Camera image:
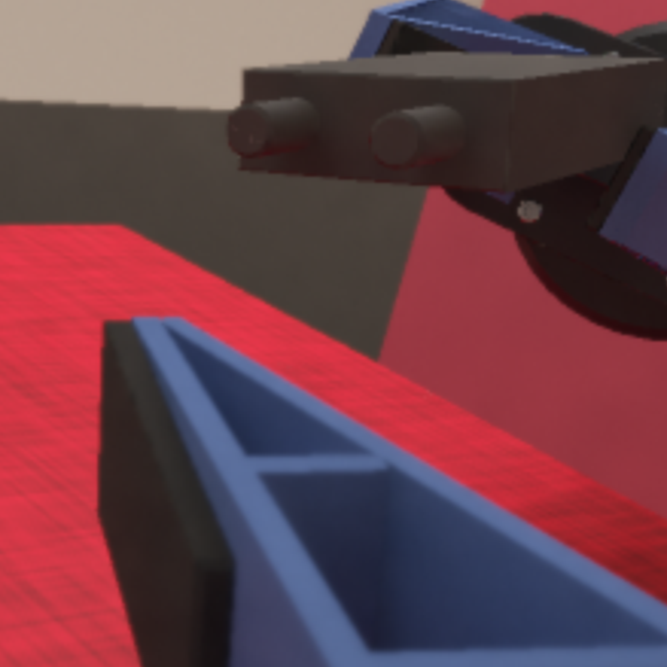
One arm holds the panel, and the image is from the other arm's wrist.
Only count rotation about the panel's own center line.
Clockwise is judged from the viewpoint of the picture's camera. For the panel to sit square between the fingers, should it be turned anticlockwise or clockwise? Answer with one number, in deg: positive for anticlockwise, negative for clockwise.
-21
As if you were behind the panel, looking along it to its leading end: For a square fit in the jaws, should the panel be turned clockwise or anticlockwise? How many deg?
21 degrees anticlockwise
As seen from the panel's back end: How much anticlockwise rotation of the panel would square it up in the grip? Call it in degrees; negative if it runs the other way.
21
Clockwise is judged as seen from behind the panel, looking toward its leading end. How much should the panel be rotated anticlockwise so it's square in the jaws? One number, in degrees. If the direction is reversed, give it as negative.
21
